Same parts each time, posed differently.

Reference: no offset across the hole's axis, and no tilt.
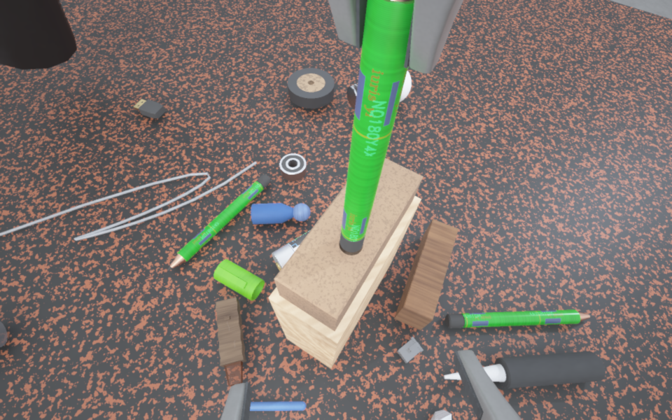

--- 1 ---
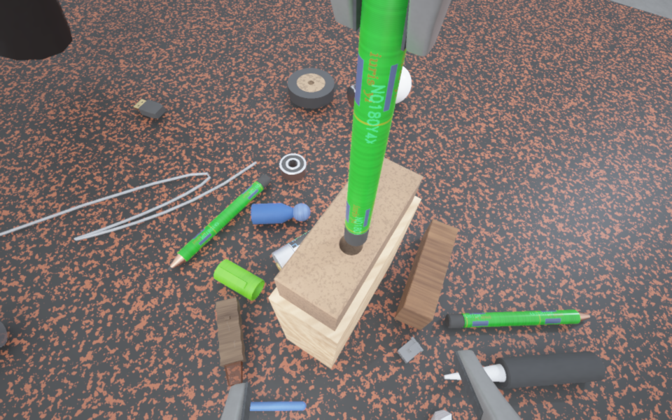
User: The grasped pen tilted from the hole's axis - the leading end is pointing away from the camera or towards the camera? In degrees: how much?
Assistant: towards, 1°

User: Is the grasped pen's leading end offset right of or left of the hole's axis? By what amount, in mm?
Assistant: right, 1.4 mm
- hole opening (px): (351, 244)
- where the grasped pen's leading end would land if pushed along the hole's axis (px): (354, 239)
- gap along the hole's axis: 3.3 mm

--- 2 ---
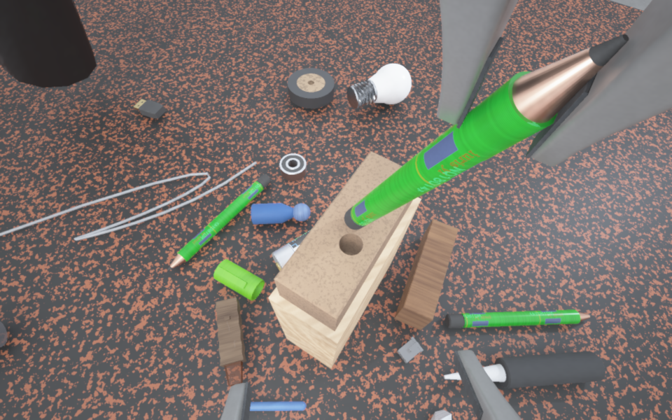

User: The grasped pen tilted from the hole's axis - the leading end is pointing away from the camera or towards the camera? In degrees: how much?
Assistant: away, 16°
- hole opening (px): (351, 244)
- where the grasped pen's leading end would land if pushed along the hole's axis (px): (354, 221)
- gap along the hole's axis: 1.8 mm

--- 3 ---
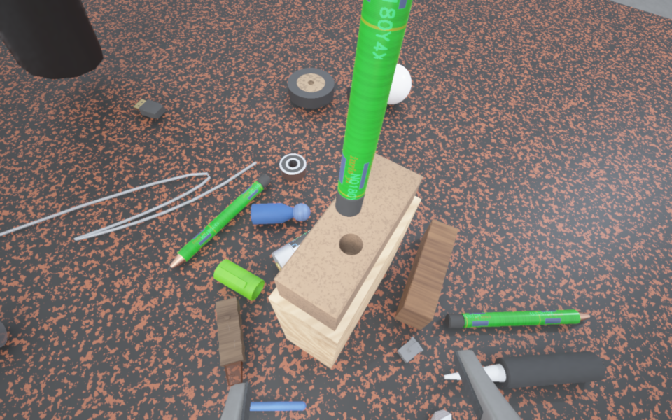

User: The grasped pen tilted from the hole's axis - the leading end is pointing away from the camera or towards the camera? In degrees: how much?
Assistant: towards, 5°

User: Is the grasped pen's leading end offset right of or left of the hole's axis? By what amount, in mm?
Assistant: left, 3.8 mm
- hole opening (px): (351, 244)
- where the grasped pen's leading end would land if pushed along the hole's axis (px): (344, 234)
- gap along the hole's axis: 24.4 mm

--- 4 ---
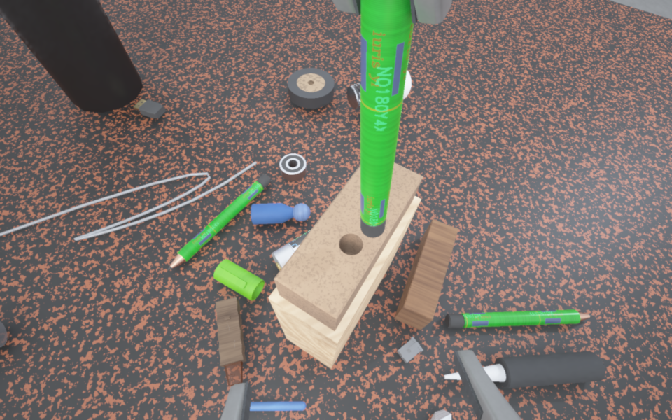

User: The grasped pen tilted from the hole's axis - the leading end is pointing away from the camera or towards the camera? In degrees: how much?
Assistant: away, 3°

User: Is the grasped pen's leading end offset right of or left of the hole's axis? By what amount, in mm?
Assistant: right, 7.9 mm
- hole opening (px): (351, 244)
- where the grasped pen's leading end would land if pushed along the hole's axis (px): (369, 237)
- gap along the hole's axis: 10.0 mm

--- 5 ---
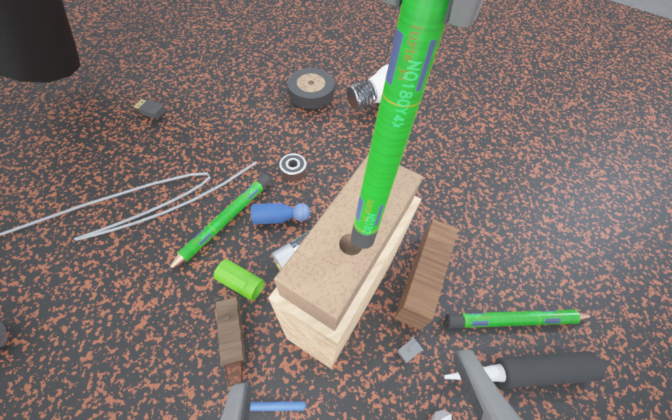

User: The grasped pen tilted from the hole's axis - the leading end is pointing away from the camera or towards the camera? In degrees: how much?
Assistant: towards, 7°

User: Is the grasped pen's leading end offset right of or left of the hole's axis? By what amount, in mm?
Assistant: right, 4.6 mm
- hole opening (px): (351, 244)
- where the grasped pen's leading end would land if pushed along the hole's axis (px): (360, 245)
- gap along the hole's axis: 6.1 mm

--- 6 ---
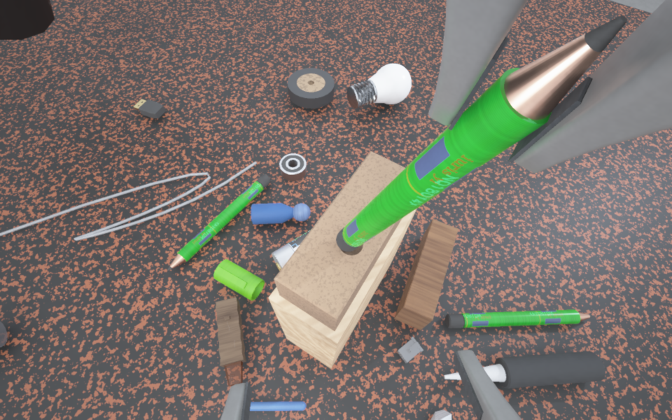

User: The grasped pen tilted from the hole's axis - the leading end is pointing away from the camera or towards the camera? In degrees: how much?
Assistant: away, 11°

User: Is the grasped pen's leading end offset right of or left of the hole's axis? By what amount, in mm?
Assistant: left, 2.2 mm
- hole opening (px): (351, 244)
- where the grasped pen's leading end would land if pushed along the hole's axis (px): (346, 242)
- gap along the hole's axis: 1.9 mm

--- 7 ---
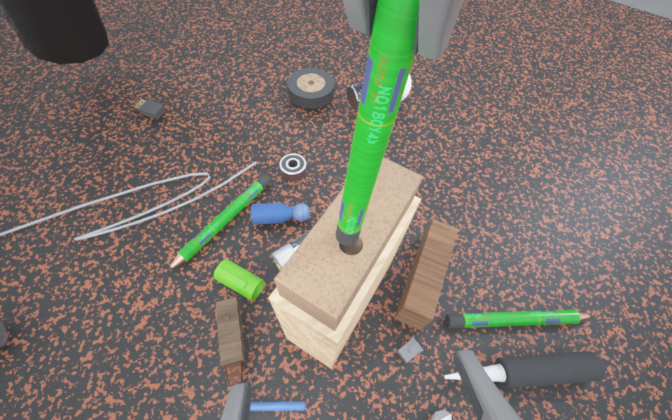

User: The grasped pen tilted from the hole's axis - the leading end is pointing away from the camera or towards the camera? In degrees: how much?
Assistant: towards, 2°

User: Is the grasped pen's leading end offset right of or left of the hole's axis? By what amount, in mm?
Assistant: left, 2.5 mm
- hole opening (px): (351, 244)
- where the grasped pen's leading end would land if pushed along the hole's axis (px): (346, 238)
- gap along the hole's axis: 1.7 mm
